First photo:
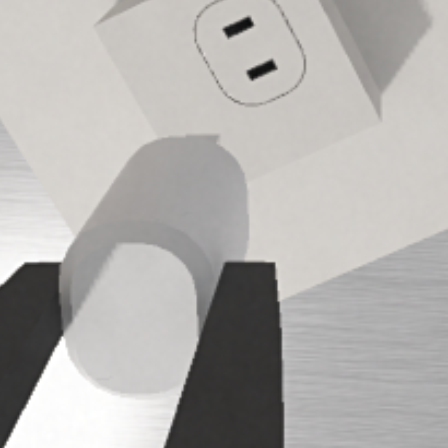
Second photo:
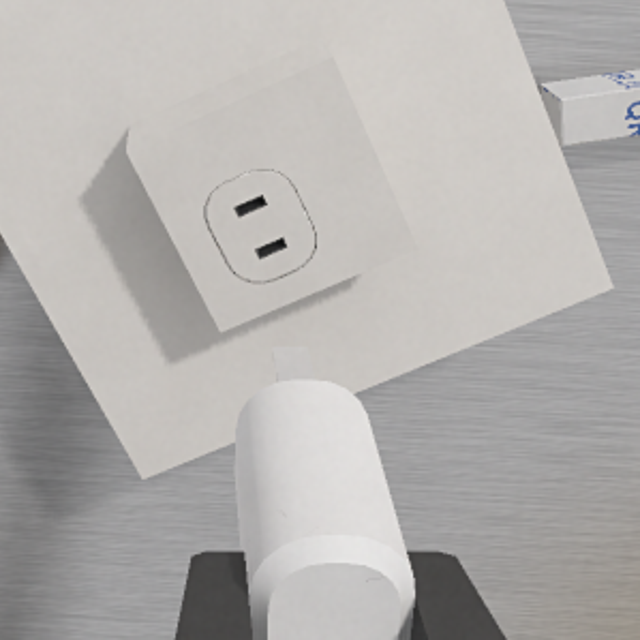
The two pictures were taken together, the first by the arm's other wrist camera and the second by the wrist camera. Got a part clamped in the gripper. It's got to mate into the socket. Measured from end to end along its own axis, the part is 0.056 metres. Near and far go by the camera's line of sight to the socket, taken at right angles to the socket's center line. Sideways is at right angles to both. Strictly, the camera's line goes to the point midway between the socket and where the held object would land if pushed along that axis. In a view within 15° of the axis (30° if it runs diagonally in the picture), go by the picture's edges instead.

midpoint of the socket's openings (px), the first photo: (250, 48)
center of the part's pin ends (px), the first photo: (205, 169)
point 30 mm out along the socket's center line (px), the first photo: (233, 87)
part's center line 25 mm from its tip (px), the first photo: (179, 225)
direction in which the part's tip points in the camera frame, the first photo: [0.00, -0.25, 0.97]
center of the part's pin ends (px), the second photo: (288, 379)
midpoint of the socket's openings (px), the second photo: (260, 227)
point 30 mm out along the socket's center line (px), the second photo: (271, 281)
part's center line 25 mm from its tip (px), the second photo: (304, 472)
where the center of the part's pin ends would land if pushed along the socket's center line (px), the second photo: (257, 221)
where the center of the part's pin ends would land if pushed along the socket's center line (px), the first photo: (253, 54)

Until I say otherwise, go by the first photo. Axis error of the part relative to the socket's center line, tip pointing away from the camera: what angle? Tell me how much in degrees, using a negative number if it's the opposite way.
2

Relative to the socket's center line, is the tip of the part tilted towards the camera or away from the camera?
away

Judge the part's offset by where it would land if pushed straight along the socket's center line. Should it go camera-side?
Yes.

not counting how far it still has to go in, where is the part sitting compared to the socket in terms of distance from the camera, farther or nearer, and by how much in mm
farther, 1.1 mm

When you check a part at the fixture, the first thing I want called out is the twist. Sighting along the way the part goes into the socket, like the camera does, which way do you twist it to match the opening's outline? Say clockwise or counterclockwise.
counterclockwise

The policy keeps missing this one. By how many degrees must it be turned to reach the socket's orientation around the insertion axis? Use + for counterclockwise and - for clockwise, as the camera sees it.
26°

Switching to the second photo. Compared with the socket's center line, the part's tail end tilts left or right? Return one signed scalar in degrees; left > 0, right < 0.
1
